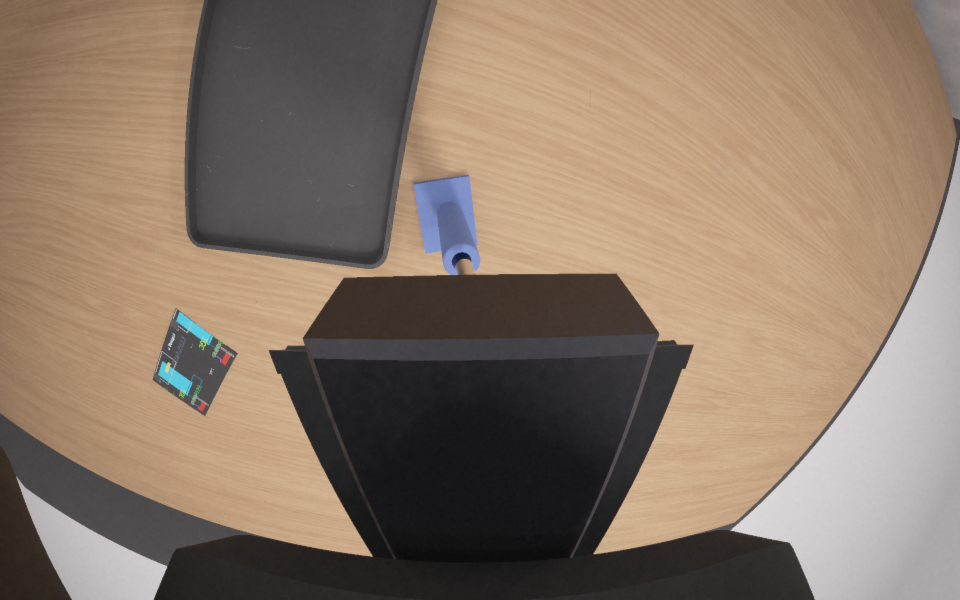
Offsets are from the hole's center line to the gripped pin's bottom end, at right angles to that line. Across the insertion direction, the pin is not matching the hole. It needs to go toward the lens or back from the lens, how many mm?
Back from the lens, 2.0 mm.
